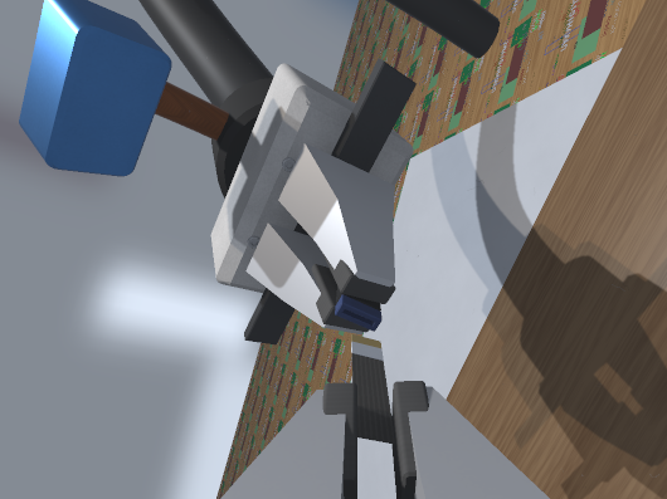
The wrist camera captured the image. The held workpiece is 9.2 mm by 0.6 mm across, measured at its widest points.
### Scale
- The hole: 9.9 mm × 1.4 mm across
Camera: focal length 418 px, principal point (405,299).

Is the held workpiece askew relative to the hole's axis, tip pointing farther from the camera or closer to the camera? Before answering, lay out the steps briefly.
Tip at (365,338)
30 mm back along its center line: (372,406)
If it were straight, that would be at (368,411)
The difference has a component of 5.2 px closer to the camera
At about 3.12 px/mm, that's 5.2 / 3.12 = 1.7 mm
Its tail end leans asin(1.7 / 30) = 3° that way, so its tip points farther from the camera
=> farther

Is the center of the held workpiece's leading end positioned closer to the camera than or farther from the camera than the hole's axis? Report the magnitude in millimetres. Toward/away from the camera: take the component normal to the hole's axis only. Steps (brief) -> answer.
Tip at (365,338), hole at (358,318)
Gap along the axis ≈ 2.5 mm
Pushed straight in, it lands at (365,333)
Its miss has a component of 15.9 px farther from the camera
Scale that way ≈ 2.78 px/mm
Offset = 15.9 / 2.78 = 5.7 mm
=> farther, 5.7 mm

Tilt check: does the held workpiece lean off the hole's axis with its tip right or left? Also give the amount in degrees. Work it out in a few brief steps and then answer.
Tip at (365,338)
30 mm back along its center line: (372,406)
If it were straight, that would be at (368,411)
The difference has a component of 4.1 px right
At about 4.26 px/mm, that's 4.1 / 4.26 = 1.0 mm
Its tail end leans asin(1.0 / 30) = 2° that way, so its tip points left
=> left, 2°

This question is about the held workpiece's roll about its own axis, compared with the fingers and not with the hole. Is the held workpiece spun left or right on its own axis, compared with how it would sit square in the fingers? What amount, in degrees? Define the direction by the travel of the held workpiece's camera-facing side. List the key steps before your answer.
Across its tip, its midline runs from (351,334) to (380,342)
Square in the fingers, that would run from (350,339) to (381,338)
So it's rolled about 19° right
=> right, 19°

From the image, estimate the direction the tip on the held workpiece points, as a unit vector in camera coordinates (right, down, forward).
[-0.13, -0.45, 0.88]

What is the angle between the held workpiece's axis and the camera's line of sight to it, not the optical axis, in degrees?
32°
